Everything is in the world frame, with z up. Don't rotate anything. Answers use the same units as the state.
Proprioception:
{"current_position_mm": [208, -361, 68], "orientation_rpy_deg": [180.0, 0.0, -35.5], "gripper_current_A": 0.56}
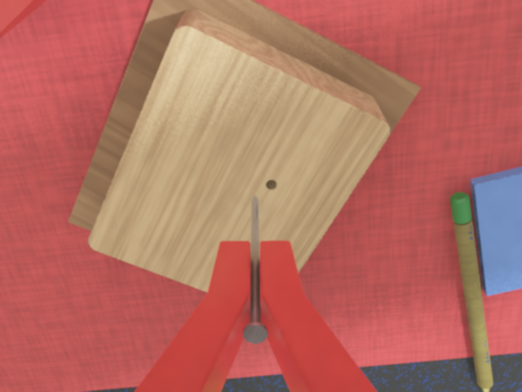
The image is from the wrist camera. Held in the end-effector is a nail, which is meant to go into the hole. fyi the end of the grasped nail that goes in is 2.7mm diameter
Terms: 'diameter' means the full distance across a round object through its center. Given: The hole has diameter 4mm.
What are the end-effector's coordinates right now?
[208, -361, 68]

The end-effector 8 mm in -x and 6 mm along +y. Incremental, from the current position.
[-8, 6, 0]
